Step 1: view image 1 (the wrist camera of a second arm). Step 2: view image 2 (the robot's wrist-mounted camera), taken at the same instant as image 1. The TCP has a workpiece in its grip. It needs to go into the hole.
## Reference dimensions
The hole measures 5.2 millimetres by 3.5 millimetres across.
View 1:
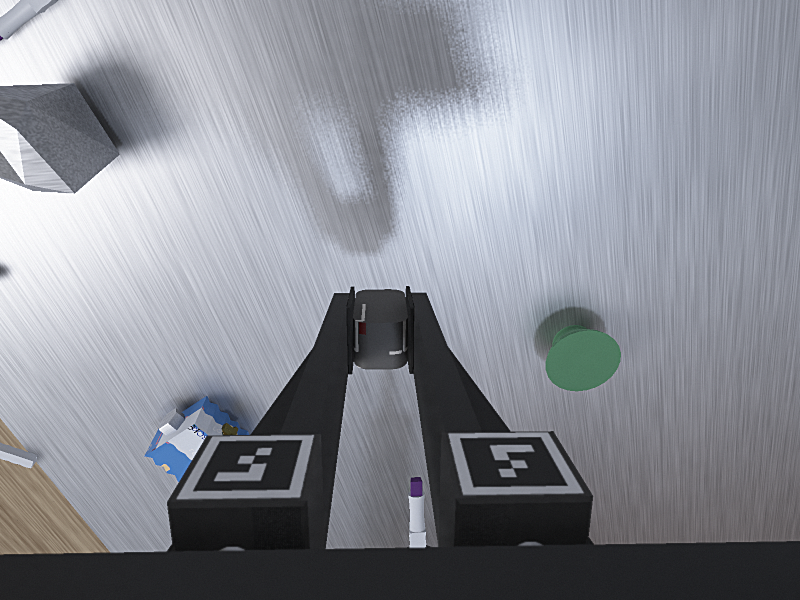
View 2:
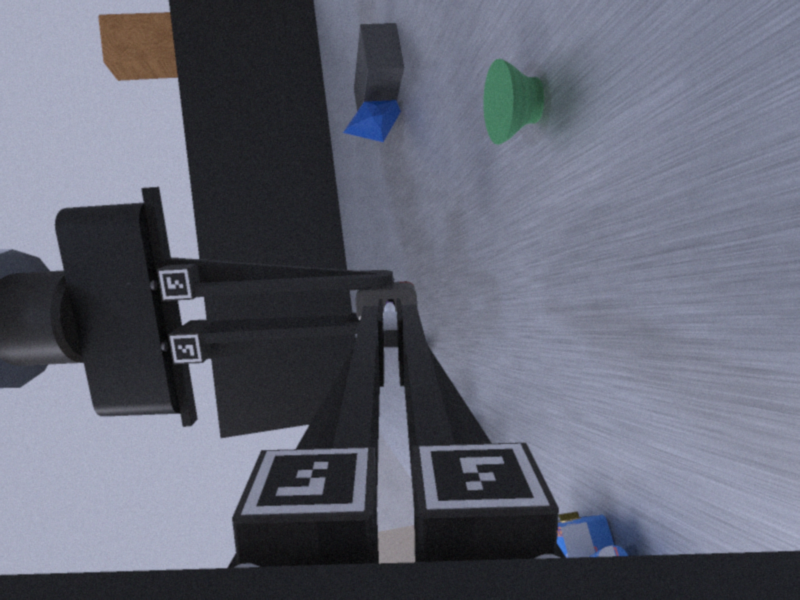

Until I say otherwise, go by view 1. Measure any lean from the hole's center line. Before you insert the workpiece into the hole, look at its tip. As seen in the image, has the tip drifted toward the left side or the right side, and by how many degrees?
The left side, 2 degrees

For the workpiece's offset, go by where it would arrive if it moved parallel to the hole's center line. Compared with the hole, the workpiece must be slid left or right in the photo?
Left

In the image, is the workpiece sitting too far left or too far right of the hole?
Right

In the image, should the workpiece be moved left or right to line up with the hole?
Left
